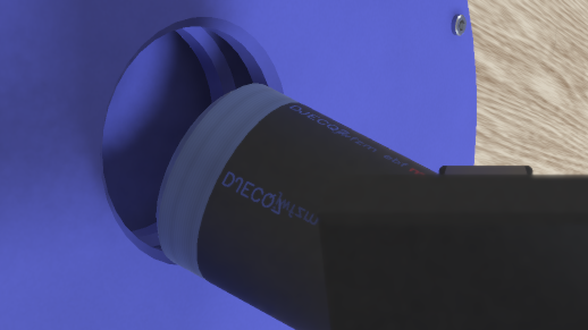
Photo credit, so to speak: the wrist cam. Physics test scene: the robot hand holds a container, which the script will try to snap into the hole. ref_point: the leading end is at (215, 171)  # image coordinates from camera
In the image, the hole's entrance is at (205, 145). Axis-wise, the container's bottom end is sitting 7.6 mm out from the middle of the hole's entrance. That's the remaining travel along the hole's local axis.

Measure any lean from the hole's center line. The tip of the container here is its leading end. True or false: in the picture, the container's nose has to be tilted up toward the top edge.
False
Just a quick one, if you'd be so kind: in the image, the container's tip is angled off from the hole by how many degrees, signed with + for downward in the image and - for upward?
-12°
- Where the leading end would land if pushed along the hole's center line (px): (186, 163)
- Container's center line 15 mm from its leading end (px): (282, 206)
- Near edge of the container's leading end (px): (167, 166)
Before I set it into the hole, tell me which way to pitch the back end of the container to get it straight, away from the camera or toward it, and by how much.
Toward the camera by 17°
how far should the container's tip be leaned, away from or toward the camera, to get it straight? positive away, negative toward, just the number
+17°
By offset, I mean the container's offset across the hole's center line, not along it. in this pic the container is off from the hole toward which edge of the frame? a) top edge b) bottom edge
b
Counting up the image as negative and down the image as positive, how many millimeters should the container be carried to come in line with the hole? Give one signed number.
-4 mm
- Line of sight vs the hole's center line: 46°
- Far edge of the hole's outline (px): (277, 166)
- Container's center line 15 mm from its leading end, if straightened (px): (276, 187)
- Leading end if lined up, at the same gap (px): (234, 153)
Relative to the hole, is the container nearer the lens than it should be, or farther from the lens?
Nearer
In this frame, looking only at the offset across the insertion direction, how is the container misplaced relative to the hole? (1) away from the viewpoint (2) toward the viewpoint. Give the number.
2
